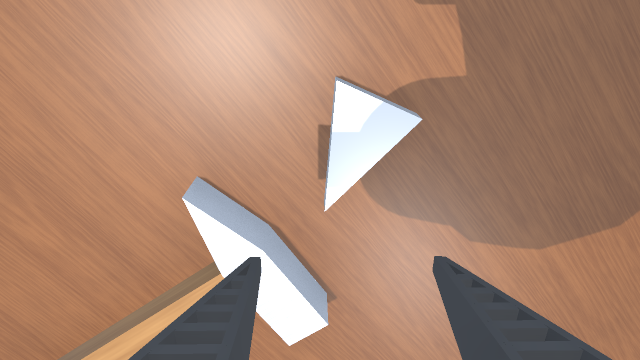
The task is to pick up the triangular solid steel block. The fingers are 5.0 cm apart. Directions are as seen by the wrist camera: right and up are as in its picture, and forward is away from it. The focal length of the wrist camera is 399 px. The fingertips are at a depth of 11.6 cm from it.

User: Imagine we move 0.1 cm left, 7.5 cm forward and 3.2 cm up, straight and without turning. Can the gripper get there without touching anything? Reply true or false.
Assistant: true

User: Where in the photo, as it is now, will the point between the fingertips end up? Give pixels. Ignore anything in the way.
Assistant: (333, 163)

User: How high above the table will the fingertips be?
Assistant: 2.7 cm
